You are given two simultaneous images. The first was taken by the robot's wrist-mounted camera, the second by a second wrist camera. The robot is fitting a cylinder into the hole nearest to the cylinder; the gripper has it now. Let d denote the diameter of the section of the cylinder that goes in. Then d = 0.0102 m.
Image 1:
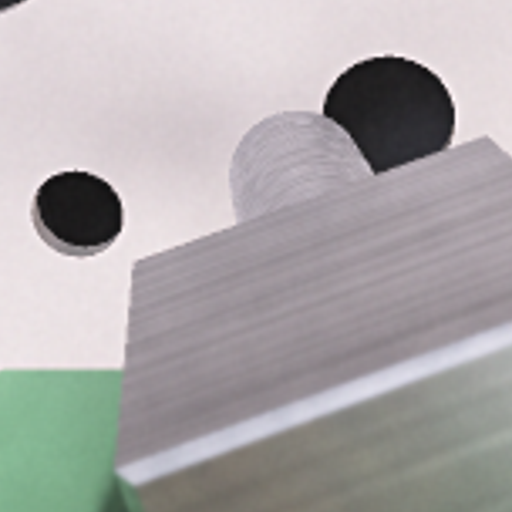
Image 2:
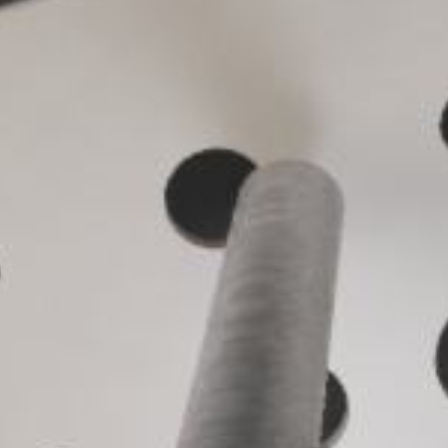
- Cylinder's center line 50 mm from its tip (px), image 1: (380, 389)
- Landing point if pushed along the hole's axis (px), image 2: (284, 180)
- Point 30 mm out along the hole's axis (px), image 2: (227, 334)
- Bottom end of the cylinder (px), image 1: (296, 176)
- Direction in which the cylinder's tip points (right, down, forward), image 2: [0.16, -0.65, 0.74]
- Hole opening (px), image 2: (216, 199)

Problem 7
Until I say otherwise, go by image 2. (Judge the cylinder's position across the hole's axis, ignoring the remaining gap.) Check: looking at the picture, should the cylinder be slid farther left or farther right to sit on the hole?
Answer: Farther left

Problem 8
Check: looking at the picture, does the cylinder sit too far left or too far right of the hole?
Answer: Too far right
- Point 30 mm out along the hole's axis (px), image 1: (374, 269)
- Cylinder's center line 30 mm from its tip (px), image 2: (255, 405)

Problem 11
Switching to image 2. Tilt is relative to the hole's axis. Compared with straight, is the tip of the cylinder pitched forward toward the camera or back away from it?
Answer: The tip is pitched forward toward the camera.

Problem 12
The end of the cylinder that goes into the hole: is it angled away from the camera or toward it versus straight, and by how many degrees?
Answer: Toward the camera, 7°
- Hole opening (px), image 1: (388, 120)
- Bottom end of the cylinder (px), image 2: (290, 208)

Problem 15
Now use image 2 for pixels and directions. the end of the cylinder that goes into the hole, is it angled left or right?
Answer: right
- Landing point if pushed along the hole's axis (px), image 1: (304, 144)
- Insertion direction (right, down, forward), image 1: [0.00, -0.27, 0.96]

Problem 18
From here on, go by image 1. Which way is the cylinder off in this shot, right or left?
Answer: It's off to the left.

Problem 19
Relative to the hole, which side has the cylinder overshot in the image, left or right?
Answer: Left

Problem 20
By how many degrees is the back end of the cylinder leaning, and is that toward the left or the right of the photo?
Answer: 8°, toward the right.

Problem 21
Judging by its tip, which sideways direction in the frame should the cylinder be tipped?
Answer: Right
